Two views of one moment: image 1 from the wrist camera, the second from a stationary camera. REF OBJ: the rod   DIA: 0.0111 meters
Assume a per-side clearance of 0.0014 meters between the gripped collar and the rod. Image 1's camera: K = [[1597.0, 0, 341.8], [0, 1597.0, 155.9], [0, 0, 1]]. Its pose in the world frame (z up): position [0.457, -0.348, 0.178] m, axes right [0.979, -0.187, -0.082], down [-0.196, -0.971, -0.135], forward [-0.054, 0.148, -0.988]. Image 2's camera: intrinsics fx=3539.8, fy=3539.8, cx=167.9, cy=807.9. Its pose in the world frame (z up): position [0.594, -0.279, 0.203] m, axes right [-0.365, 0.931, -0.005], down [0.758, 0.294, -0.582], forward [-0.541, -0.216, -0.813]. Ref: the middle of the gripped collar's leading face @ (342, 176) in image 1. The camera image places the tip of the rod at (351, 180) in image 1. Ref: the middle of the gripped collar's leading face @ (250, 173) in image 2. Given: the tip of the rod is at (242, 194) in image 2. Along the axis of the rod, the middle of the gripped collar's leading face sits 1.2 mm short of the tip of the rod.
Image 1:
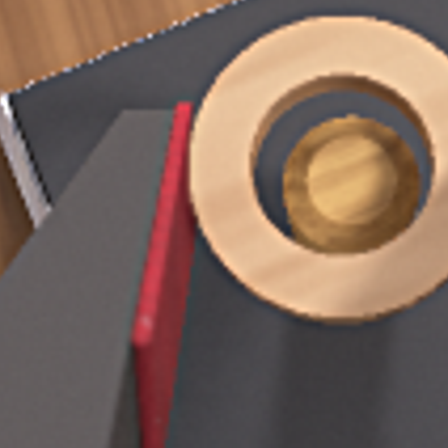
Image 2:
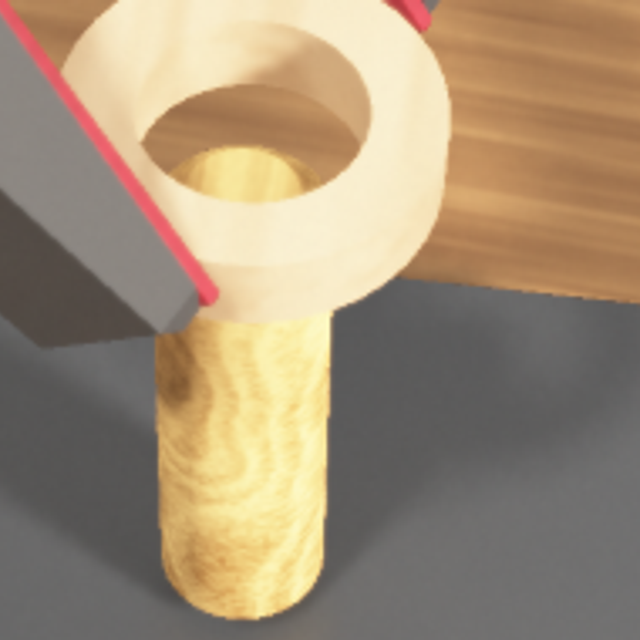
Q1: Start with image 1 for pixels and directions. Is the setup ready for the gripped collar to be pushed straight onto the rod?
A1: Yes. It's lined up and straight, so guide it straight on.
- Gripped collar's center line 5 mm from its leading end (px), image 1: (342, 165)
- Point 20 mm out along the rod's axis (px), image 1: (353, 134)
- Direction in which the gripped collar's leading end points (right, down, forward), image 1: [0.01, 0.19, 0.98]
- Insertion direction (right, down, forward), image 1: [0.00, 0.17, 0.99]
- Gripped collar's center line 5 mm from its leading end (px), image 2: (252, 116)
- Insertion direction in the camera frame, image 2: [0.02, 0.51, 0.86]
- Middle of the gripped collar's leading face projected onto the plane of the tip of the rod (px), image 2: (250, 186)
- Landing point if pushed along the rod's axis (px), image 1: (342, 179)
